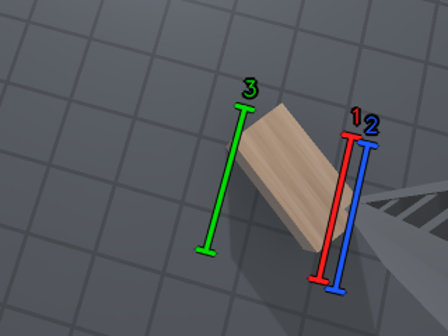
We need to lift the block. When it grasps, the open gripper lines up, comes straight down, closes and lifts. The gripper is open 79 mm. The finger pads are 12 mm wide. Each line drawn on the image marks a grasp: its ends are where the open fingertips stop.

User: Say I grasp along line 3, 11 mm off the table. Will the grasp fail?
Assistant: Yes
